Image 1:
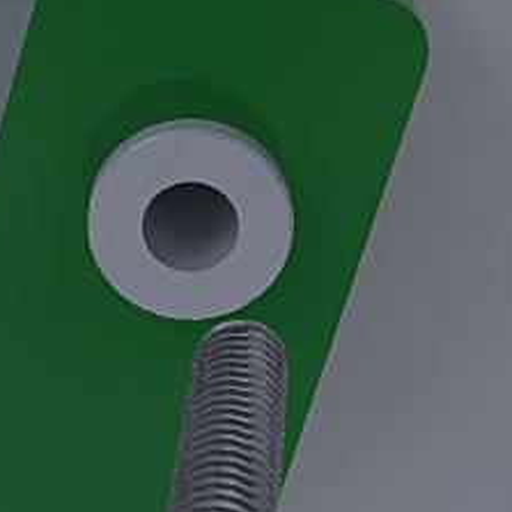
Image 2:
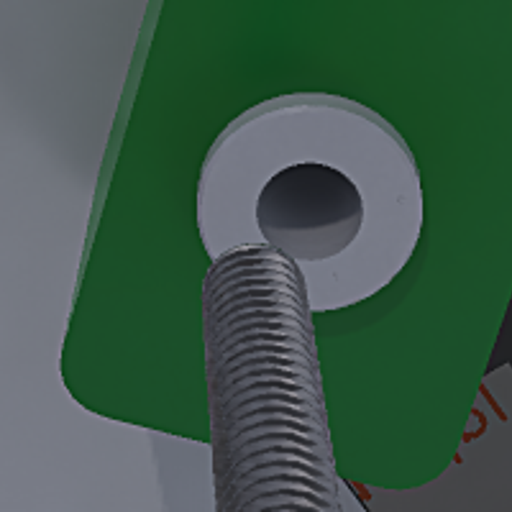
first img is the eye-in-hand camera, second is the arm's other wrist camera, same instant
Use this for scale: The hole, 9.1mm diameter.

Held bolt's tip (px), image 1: (241, 359)
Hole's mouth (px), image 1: (190, 227)
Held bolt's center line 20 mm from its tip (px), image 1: (226, 480)
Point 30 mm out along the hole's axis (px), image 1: (189, 375)
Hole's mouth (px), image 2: (309, 212)
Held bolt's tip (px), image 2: (253, 287)
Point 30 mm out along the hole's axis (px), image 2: (311, 398)
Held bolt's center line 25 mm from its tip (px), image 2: (274, 473)
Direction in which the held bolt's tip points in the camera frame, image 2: [-0.08, -0.28, 0.96]
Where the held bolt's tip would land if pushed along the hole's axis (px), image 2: (258, 173)
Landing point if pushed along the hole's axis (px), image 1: (237, 262)
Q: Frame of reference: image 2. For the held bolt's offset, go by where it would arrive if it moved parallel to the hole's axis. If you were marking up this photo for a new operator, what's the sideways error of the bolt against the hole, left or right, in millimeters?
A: Left, 4 mm
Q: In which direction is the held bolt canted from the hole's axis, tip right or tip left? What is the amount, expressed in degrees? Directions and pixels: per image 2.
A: Left, 4°
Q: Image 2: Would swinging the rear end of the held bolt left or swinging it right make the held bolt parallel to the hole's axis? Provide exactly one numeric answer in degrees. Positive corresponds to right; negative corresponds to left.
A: -4
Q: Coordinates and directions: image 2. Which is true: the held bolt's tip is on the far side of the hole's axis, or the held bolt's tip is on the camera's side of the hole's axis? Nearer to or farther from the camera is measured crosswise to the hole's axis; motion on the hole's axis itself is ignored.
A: Camera's side
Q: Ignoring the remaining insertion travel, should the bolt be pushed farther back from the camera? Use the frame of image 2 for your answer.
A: Yes.
